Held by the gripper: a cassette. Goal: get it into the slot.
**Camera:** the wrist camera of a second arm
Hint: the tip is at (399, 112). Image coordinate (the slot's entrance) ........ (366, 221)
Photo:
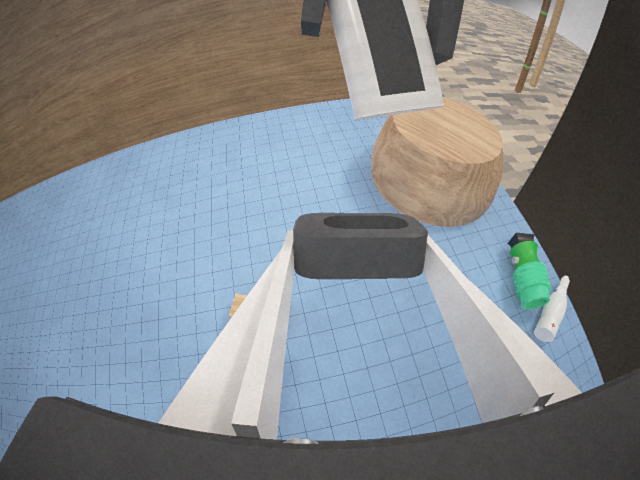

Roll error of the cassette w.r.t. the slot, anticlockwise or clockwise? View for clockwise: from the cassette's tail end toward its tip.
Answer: anticlockwise

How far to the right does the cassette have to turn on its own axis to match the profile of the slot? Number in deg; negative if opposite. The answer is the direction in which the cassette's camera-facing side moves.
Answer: -2

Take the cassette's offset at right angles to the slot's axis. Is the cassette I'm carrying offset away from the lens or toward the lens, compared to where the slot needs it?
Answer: It's offset toward the lens.

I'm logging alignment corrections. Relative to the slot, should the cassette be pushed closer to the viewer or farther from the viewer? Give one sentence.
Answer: It should be pushed farther from the viewer.

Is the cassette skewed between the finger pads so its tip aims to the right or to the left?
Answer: right

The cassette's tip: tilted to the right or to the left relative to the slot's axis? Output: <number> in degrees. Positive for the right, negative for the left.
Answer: 12

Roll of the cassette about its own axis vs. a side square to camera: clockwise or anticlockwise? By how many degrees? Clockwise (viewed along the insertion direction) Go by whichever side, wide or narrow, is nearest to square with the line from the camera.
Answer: 18° anticlockwise
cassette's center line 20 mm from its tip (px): (385, 49)
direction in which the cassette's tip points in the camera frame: [0.21, 0.93, 0.31]
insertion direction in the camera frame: [0.00, 0.94, 0.33]

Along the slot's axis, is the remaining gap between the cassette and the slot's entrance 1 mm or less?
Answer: no
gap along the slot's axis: 38.4 mm
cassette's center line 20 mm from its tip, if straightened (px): (399, 49)
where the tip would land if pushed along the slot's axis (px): (394, 235)
